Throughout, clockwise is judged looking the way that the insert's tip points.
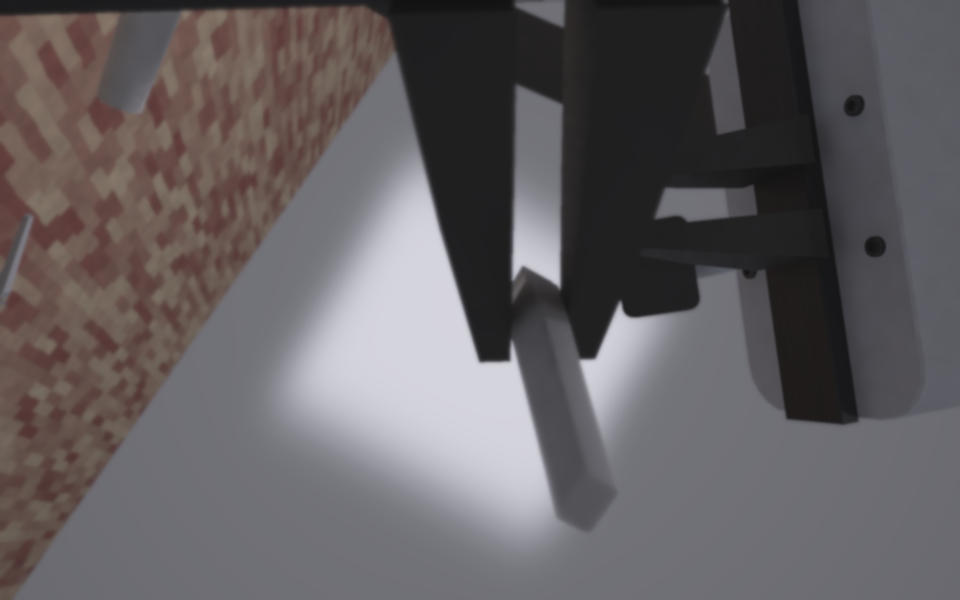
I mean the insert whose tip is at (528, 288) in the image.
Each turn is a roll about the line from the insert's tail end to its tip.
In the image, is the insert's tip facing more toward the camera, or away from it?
Away

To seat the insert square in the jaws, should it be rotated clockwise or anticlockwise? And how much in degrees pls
Anticlockwise, 31°
